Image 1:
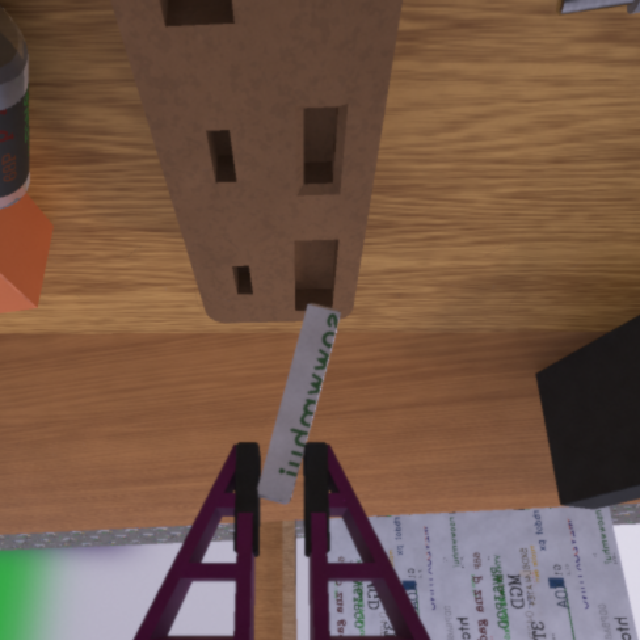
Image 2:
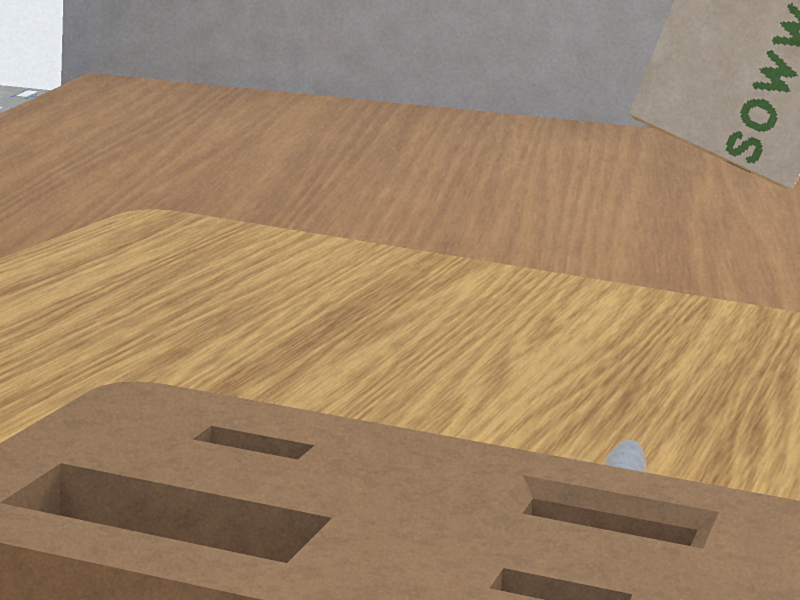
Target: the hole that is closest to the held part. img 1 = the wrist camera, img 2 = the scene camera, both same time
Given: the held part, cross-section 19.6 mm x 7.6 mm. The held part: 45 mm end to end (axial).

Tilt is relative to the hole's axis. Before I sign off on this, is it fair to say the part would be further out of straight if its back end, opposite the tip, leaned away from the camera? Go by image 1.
Yes
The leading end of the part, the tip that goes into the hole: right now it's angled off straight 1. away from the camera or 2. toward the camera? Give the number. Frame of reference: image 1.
2
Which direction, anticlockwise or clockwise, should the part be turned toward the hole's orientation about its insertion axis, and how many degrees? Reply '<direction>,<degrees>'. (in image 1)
anticlockwise,2
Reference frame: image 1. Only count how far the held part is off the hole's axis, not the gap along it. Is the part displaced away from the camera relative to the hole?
Yes
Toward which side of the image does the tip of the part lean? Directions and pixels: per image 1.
Right
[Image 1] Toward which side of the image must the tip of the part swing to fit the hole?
Left
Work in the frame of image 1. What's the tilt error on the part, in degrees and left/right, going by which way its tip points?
17° right
